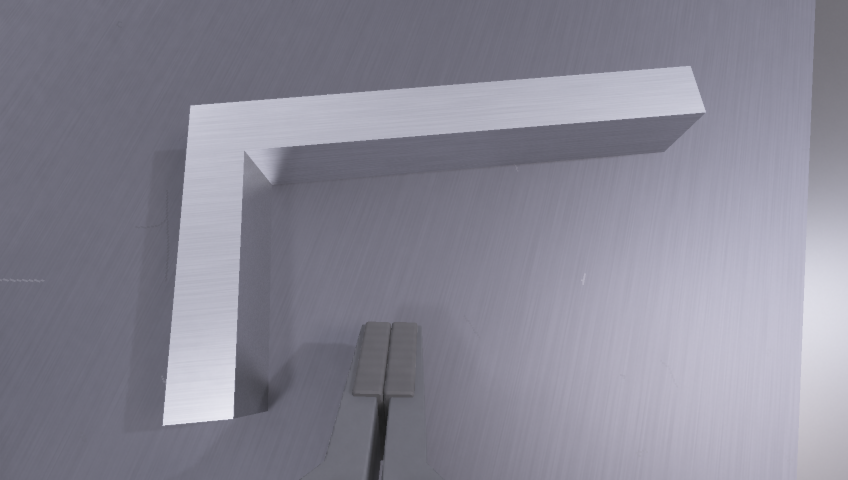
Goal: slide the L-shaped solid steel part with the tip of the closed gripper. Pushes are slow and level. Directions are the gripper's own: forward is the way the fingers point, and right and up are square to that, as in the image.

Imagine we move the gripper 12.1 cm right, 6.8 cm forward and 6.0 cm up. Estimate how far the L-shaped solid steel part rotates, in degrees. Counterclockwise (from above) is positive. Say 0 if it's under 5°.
0

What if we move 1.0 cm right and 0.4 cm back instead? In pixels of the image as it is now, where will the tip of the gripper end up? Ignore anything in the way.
(426, 367)

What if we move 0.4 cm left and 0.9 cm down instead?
(379, 377)
